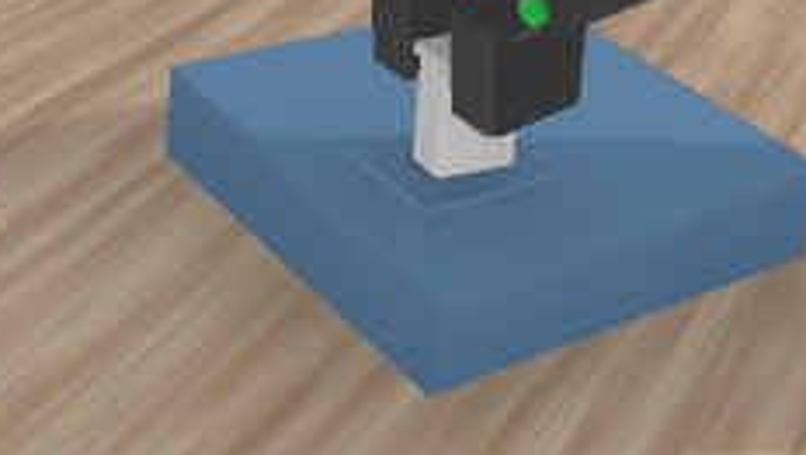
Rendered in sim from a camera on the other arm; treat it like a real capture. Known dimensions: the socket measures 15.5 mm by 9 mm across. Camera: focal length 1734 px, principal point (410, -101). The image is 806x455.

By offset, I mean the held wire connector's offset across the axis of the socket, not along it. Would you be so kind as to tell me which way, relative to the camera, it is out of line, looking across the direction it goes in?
Toward the camera
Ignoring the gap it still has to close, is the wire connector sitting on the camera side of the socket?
Yes
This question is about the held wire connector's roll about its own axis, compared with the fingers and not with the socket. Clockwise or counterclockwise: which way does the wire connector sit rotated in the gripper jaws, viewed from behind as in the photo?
Clockwise
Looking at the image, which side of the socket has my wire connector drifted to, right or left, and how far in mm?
Right, 1.5 mm
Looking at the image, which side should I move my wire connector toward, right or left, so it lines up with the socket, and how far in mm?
Left, 1.5 mm
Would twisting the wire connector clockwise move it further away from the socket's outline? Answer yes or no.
Yes
